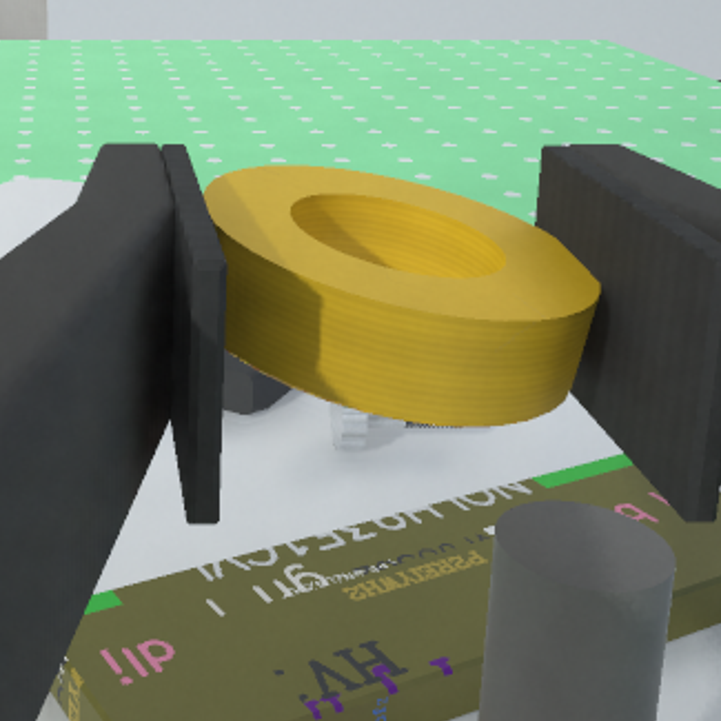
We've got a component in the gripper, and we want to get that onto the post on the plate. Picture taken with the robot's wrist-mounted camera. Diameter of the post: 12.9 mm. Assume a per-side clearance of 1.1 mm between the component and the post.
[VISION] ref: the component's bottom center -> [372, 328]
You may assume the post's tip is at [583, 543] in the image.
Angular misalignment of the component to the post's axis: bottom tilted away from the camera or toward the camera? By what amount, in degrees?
Away, 1°
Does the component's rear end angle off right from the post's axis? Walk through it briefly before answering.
Bottom at [372, 328]
10 mm back along its center line: [404, 199]
If it were straight, that would be at [380, 195]
The difference has a component of 24.3 px right
At about 14.65 px/mm, that's 24.3 / 14.65 = 1.7 mm
Its rear end leans asin(1.7 / 10) = 10° that way, so its bottom points left
Answer: Yes
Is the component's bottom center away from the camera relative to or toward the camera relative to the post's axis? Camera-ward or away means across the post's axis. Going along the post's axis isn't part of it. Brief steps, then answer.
Bottom at [372, 328], post at [583, 543]
Gap along the axis ≈ 17.5 mm
Pushed straight on, it lands at [359, 547]
Its miss has a component of 40.7 px toward the camera
Scale that way ≈ 6.77 px/mm
Offset = 40.7 / 6.77 = 6.0 mm
Answer: Toward
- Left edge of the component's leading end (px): [189, 278]
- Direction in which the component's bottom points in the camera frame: [-0.16, 0.94, 0.29]
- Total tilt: 10°
